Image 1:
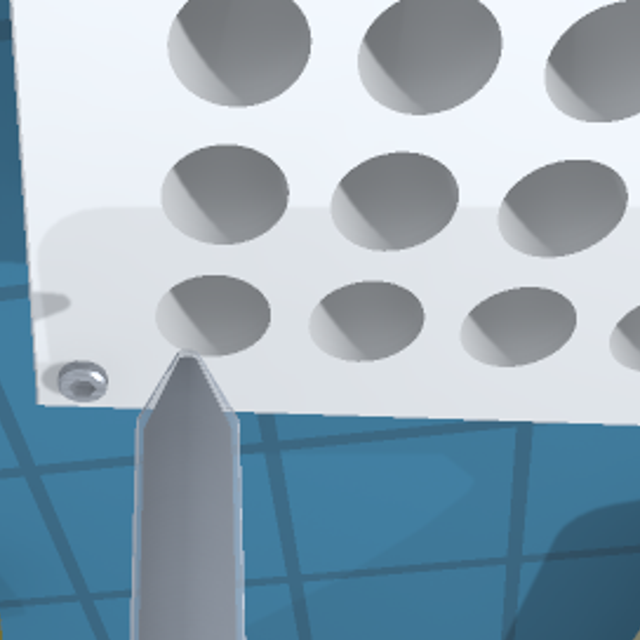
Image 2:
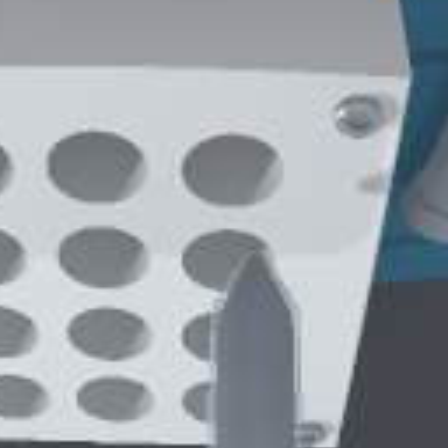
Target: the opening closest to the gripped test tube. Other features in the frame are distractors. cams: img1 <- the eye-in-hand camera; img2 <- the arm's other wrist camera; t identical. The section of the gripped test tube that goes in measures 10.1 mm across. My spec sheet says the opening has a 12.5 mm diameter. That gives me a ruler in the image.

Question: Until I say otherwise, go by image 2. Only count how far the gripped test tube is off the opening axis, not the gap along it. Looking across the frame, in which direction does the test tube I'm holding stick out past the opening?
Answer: To the right.
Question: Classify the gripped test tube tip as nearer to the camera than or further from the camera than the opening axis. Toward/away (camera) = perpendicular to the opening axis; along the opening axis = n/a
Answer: further
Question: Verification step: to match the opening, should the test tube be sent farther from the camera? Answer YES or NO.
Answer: NO
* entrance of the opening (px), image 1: (213, 317)
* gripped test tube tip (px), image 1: (187, 357)
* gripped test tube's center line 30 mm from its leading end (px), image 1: (187, 611)
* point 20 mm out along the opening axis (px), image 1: (215, 464)
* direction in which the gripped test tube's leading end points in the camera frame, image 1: [0.00, -0.84, 0.55]
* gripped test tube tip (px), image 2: (255, 256)
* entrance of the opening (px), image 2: (233, 171)
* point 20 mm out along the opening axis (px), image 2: (230, 294)
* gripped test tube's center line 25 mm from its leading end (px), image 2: (255, 430)
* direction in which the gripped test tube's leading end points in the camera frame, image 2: [0.00, -0.84, 0.55]
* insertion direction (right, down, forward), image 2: [0.00, -0.84, 0.55]
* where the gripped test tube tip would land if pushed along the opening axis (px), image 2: (255, 198)
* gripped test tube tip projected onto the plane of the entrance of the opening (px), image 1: (187, 286)
